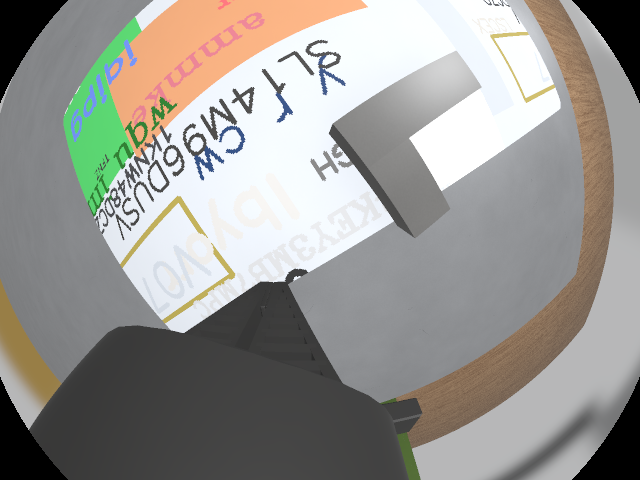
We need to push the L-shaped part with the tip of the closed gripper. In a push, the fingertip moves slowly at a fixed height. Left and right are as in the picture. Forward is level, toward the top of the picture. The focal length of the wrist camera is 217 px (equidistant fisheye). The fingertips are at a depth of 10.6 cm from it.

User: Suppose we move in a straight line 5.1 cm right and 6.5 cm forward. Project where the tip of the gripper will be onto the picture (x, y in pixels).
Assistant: [383, 157]

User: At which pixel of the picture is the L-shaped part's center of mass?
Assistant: [409, 129]

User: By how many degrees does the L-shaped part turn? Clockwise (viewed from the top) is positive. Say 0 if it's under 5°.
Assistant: 0

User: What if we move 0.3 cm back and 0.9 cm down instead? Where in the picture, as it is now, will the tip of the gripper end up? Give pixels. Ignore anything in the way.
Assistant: [277, 285]

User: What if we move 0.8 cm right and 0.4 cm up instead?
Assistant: [289, 294]

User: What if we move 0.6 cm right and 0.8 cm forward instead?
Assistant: [284, 276]

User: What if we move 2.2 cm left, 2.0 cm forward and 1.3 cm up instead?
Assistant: [217, 262]
